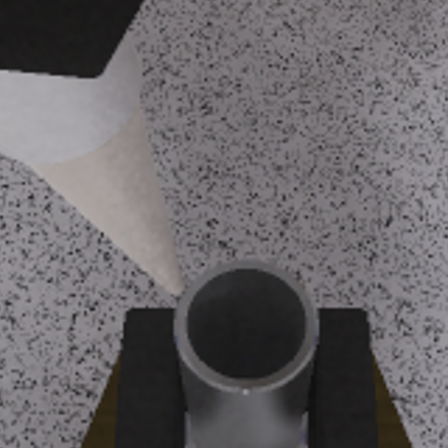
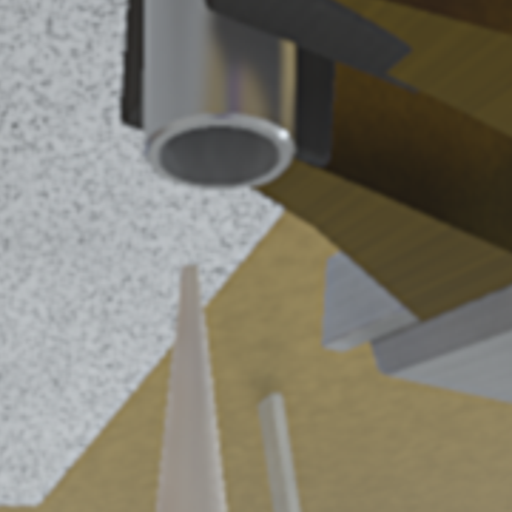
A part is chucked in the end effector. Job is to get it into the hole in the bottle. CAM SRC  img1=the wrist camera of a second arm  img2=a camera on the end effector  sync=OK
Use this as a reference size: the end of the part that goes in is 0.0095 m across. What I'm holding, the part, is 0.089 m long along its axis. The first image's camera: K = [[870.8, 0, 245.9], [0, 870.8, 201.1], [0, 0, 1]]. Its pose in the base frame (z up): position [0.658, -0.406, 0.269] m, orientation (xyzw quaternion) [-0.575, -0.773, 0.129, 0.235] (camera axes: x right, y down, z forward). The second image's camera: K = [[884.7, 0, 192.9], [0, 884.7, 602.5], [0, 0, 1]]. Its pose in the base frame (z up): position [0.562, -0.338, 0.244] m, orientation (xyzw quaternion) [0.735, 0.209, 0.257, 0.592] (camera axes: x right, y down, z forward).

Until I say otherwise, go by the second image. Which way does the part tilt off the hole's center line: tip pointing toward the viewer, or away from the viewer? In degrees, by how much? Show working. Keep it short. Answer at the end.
If it were straight, the part would be seen about 69° from end-on
It's seen about 79° from end-on
Its rear end leans 79 - 69 = 10° away from the viewer, so its tip points toward the viewer
So: toward, 10°
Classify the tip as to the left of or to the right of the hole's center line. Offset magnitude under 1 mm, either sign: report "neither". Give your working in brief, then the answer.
Tip at (190, 266), hole at (218, 158)
Gap along the axis ≈ 8.8 mm
Pushed straight in, it lands at (190, 186)
Its miss has a component of 27.9 px to the left
Scale that way ≈ 9.35 px/mm
Offset = 27.9 / 9.35 = 3.0 mm
So: left
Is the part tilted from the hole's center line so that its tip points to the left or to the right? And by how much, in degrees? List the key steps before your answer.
Tip at (190, 266)
20 mm back along its center line: (190, 450)
If it were straight, that would be at (188, 447)
The difference has a component of 1.6 px to the right
At about 8.89 px/mm, that's 1.6 / 8.89 = 0.2 mm
Its rear end leans asin(0.2 / 20) = 1° that way, so its tip points to the left
So: left, 1°
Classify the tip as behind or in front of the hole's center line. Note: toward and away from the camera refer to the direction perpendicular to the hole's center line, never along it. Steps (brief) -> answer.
The second image: tip at (190, 266), hole at (218, 158)
The first image: tip at (175, 285), hole at (246, 322)
Let g be the gap along the axis, d the offset away from the second image's camera, and s the offset to the right in the second image
s ≈ -3.0 mm
In the second image it looks 10.7 mm out along the axis: 0.9 g + 0.44 d + 0.01 s = 10.7
In the first image it looks -6.9 mm across the axis (right is positive): -0.9 d + 0.44 s = -6.9
Solving: g = 8.9 mm, d = 6.2 mm
So: behind
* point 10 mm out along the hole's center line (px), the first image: (246, 279)
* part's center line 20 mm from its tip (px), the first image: (119, 191)
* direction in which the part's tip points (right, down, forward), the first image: [0.15, 0.45, 0.88]
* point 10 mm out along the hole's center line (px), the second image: (218, 255)
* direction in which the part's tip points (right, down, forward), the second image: [0.00, -0.99, -0.17]
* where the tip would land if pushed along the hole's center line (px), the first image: (181, 322)
